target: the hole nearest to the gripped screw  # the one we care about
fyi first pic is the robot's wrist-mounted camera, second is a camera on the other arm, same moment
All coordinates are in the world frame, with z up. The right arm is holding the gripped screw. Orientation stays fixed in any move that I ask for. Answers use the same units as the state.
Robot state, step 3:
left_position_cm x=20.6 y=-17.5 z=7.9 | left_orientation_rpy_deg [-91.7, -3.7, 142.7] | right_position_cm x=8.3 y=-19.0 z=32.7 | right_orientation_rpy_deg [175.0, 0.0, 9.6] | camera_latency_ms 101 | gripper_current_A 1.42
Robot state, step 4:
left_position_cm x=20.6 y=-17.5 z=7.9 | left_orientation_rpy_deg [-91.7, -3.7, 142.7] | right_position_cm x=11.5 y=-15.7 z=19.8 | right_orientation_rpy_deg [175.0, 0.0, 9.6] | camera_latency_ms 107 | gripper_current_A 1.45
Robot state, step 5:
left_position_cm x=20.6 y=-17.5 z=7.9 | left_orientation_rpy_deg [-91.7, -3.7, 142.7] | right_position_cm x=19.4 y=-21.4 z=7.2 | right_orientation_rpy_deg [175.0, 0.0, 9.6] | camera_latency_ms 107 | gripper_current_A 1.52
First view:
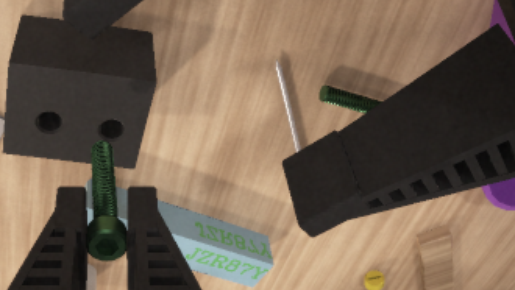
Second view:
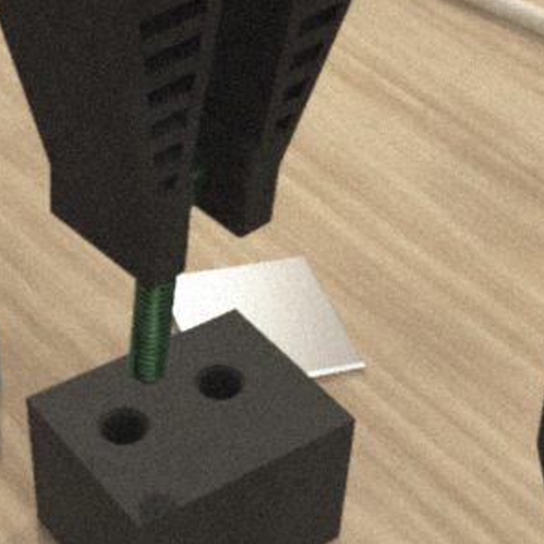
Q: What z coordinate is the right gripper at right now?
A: 7.2
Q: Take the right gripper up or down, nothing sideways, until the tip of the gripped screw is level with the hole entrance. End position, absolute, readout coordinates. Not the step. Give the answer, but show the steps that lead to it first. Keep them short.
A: Now at x=19.4 y=-21.4 z=7.2
Move by x=0.0 y=0.0 z=-1.2
x: 19.4 + 0.0 = 19.4
y: -21.4 + 0.0 = -21.4
z: 7.2 - 1.2 = 6.0
Final answer: x=19.4 y=-21.4 z=6.0
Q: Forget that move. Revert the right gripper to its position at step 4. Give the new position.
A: x=11.5 y=-15.7 z=19.8
